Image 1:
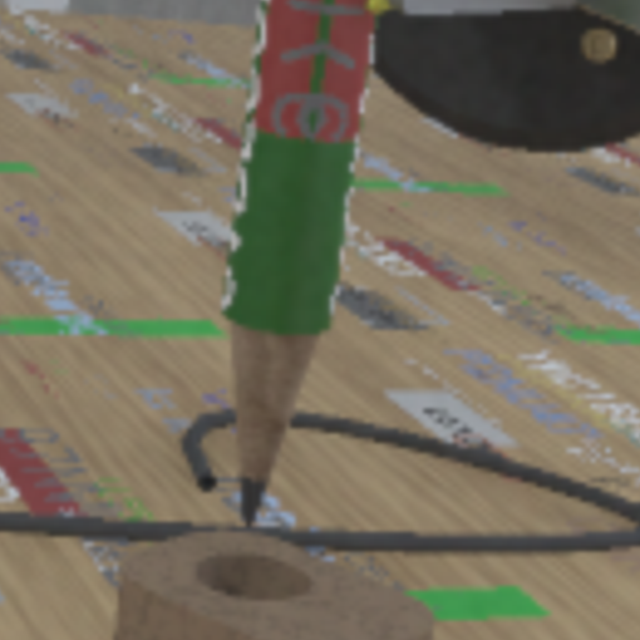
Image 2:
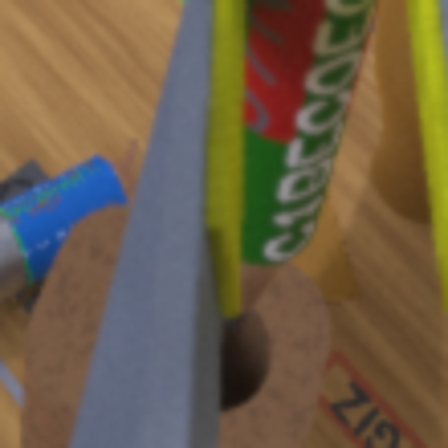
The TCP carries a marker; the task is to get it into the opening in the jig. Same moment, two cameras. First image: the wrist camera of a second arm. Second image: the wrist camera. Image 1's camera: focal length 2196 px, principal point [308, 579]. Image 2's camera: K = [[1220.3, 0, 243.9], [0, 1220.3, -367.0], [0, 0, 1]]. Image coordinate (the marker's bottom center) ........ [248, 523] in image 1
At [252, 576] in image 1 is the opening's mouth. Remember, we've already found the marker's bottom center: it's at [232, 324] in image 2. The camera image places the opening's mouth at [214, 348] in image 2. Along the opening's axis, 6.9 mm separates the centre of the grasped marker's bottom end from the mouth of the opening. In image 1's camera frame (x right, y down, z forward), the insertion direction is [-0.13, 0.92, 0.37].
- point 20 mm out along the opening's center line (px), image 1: [272, 429]
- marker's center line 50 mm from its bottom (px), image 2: [286, 88]
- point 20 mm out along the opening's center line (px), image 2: [233, 271]
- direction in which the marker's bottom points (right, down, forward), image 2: [-0.12, 0.82, 0.56]
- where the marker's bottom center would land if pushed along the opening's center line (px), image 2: [225, 349]
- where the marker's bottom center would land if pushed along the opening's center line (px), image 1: [241, 573]
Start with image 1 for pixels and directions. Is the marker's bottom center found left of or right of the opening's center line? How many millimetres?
left, 1.4 mm
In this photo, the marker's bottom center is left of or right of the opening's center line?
left
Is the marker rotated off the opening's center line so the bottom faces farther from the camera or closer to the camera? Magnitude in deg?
farther, 1°
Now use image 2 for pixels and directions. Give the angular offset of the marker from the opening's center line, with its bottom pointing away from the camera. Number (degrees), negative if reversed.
-1
